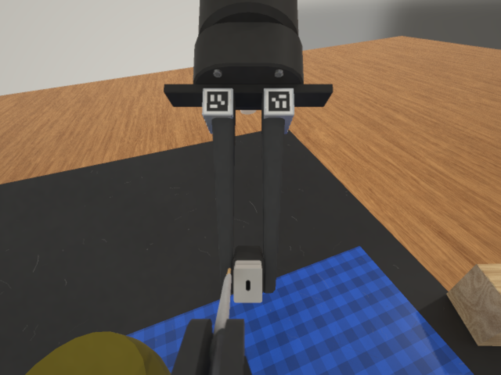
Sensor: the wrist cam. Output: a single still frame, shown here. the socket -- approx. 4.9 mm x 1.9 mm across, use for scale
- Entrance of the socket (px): (248, 285)
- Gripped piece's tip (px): (228, 272)
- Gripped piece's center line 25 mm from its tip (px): (225, 298)
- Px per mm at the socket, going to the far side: 2.0
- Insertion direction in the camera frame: [0.00, -0.03, 1.00]
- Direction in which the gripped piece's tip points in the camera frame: [-0.04, -0.03, 1.00]
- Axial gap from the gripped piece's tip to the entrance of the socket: 2.4 mm
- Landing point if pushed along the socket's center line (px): (229, 270)
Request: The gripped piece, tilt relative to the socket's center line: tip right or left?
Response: Left
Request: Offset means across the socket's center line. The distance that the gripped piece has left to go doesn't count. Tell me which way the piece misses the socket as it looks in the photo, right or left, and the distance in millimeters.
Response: Left, 10.1 millimeters
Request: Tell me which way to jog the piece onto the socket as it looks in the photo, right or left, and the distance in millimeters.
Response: Right, 10.1 millimeters
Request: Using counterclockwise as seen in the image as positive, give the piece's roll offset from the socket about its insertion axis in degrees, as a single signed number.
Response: -16
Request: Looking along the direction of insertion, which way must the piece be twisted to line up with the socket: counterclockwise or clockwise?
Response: counterclockwise
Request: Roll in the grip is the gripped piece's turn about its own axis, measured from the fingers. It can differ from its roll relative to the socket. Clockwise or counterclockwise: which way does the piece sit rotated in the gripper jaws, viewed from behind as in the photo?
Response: Clockwise
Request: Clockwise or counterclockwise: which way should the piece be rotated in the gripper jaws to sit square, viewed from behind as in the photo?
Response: Counterclockwise
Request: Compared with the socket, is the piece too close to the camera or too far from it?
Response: Too close
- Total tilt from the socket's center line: 2°
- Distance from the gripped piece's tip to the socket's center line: 11.9 mm
